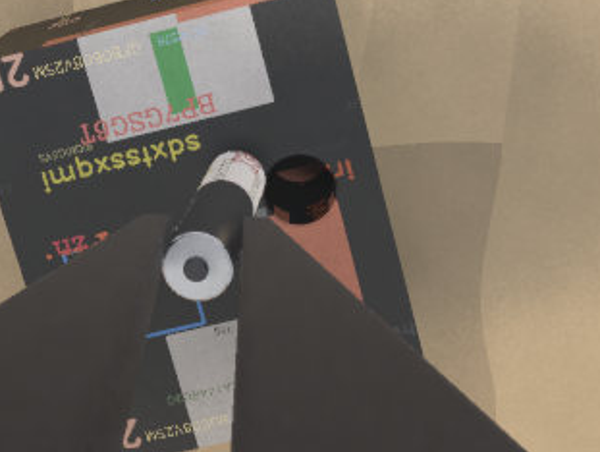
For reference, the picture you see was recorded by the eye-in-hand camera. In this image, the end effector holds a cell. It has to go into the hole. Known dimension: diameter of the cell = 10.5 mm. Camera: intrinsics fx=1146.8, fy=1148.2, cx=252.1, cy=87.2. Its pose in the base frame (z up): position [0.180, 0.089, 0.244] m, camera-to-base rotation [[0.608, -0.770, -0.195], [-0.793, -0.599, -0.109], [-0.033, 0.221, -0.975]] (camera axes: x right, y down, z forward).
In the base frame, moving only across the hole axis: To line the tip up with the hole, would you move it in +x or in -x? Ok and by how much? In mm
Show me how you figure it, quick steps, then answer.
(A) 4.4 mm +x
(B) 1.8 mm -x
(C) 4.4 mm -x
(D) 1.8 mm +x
Move right ≈ 11.6 mm, along [0.56, -0.83, 0.00]
Move away from the camera ≈ 2.5 mm, along [-0.83, -0.56, 0.00]
x: 11.6 × 0.56 + 2.5 × -0.83 = 4.4 mm
Final answer: A

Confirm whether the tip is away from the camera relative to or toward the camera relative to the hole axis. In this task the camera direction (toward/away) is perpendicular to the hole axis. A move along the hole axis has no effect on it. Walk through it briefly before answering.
Tip at (236, 178), hole at (299, 191)
Gap along the axis ≈ 2.8 mm
Pushed straight in, it lands at (237, 174)
Its miss has a component of 13.1 px toward the camera
Scale that way ≈ 5.22 px/mm
Offset = 13.1 / 5.22 = 2.5 mm
Final answer: toward

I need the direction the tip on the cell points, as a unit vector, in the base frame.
[0.05, -0.07, -1.00]

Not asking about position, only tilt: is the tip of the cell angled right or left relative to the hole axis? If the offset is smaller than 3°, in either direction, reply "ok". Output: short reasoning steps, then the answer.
Tip at (236, 178)
30 mm back along its center line: (211, 234)
If it were straight, that would be at (227, 236)
The difference has a component of 16.2 px left
At about 6.42 px/mm, that's 16.2 / 6.42 = 2.5 mm
Its tail end leans asin(2.5 / 30) = 5° that way, so its tip points right
Final answer: right

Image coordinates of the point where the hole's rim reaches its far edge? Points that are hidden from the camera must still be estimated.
(297, 225)

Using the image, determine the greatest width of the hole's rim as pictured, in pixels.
73 px

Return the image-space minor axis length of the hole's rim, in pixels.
69 px

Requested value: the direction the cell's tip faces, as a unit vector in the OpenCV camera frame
[0.12, -0.21, 0.97]

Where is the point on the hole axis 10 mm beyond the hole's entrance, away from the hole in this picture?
(300, 208)
